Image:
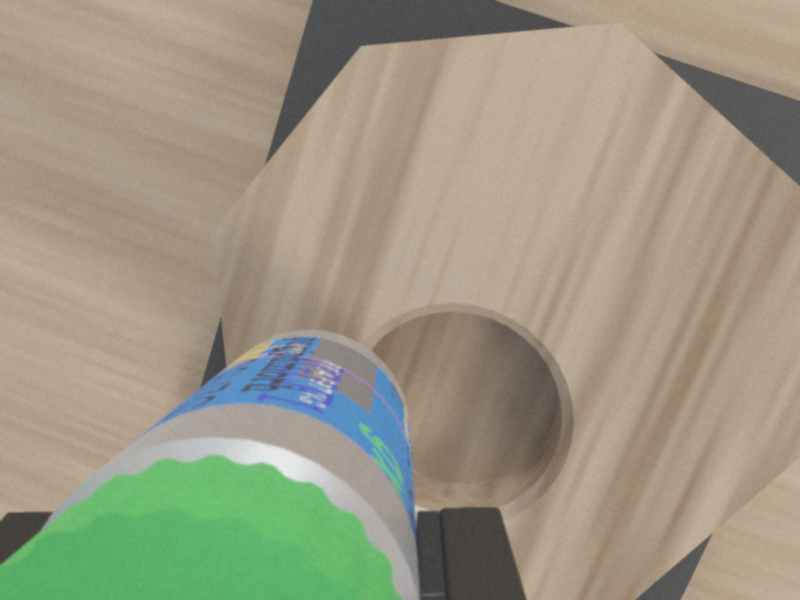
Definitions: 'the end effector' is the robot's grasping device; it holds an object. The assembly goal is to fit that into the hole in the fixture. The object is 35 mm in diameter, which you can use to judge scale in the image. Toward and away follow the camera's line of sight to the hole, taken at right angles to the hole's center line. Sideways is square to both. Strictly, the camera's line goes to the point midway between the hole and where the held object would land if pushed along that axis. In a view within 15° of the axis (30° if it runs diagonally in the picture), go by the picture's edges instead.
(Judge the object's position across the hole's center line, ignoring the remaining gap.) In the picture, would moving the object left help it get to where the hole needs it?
No
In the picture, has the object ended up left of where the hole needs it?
Yes
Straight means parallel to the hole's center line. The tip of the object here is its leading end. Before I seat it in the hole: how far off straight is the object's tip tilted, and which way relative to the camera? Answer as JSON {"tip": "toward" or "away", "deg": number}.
{"tip": "away", "deg": 8.9}
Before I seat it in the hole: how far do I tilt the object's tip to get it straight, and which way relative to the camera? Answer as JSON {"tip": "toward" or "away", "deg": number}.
{"tip": "toward", "deg": 8.9}
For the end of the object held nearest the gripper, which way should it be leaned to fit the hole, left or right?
left
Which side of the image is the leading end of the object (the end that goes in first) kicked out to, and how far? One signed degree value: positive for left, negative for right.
5.6°
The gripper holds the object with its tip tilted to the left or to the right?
The tip is tilted to the left.
